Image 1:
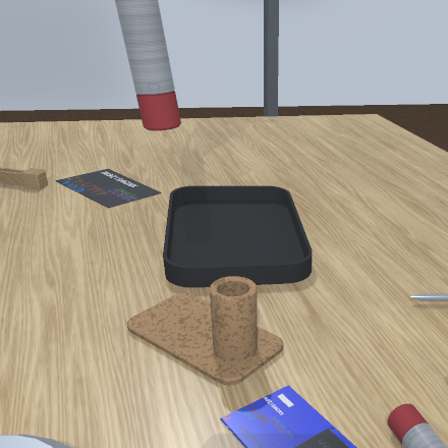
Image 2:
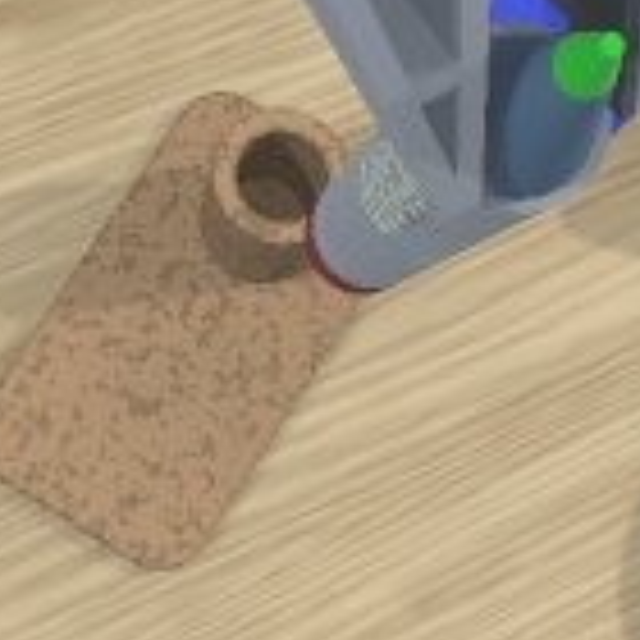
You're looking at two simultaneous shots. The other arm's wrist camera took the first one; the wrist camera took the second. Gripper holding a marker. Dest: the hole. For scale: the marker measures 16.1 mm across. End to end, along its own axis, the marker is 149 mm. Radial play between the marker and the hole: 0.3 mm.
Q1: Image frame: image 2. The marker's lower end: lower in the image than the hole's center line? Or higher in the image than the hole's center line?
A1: lower

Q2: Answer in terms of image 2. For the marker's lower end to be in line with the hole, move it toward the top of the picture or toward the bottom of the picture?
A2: up

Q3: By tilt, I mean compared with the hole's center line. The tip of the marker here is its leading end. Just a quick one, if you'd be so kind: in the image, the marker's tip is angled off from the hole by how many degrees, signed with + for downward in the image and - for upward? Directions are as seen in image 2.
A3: -7°

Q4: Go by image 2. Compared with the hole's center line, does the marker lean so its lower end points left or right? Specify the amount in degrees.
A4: right, 1°

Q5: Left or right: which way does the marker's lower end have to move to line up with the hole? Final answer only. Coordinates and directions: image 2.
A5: left

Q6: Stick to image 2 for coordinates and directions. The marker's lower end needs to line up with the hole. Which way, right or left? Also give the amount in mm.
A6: left, 3 mm
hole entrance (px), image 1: (233,287)
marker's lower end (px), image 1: (162,127)
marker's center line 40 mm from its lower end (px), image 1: (141,24)
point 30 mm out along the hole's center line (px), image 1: (231,235)
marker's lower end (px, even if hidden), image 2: (361,237)
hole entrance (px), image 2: (282,175)
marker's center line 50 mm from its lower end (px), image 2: (411,198)
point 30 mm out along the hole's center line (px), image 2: (301,132)
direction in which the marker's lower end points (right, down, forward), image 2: [-0.20, 0.00, 0.98]
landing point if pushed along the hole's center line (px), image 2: (298,330)
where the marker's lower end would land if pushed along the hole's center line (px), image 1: (179,285)
